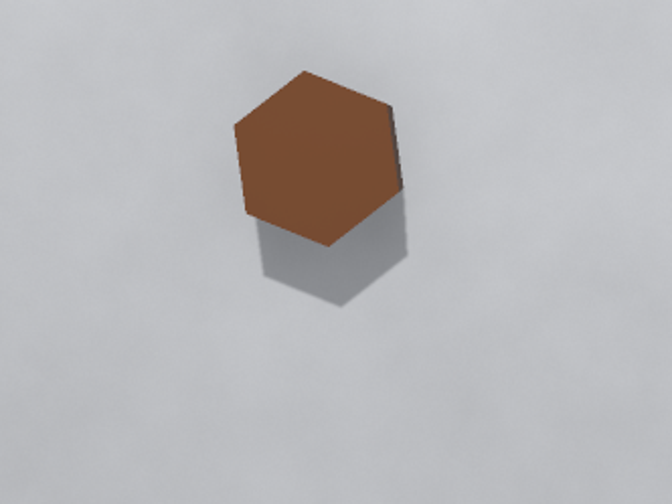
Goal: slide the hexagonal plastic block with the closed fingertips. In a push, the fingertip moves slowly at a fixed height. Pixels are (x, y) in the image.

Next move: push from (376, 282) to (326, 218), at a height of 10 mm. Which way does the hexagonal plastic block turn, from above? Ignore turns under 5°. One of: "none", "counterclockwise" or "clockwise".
clockwise

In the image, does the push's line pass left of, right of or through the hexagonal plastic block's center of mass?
Left of it

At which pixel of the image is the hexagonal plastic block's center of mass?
(322, 157)
